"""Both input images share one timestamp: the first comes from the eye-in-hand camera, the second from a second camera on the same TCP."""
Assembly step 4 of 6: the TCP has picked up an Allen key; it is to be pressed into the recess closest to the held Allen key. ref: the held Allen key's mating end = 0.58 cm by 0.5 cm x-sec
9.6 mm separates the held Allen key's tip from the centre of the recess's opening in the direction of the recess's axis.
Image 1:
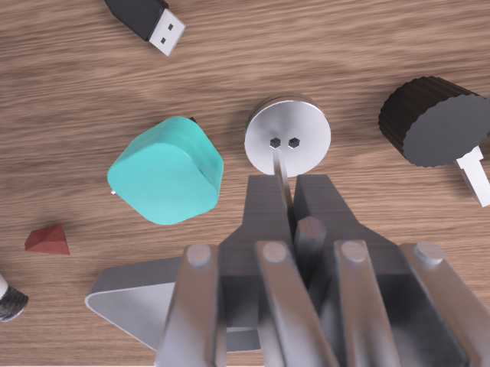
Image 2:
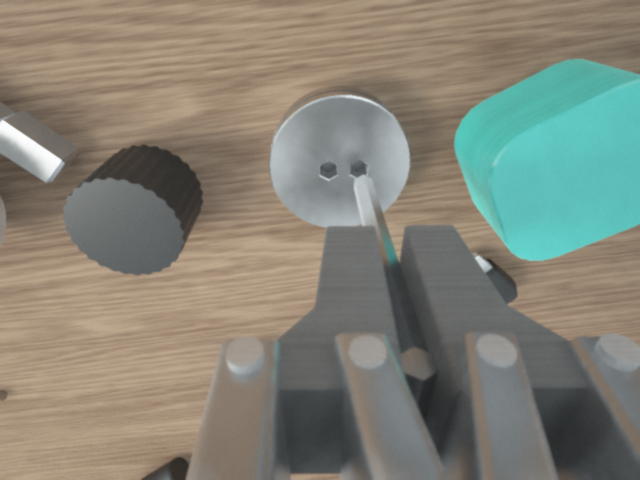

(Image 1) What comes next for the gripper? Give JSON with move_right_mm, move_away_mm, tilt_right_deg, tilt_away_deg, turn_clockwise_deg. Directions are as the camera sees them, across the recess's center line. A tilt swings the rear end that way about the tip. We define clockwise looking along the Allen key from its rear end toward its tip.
{"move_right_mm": 0.0, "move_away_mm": -0.1, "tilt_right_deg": 0, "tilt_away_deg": 0, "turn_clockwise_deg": 0}
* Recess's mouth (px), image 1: (275, 143)
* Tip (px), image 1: (276, 153)
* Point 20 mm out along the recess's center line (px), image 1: (278, 165)
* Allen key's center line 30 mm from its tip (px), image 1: (283, 194)
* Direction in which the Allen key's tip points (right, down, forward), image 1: [0.03, -0.63, 0.78]
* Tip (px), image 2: (362, 183)
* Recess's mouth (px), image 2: (359, 170)
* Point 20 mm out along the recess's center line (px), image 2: (367, 200)
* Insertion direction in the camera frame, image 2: [-0.03, -0.56, 0.83]
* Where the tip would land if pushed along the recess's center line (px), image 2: (358, 169)
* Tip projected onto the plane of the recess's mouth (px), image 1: (275, 143)
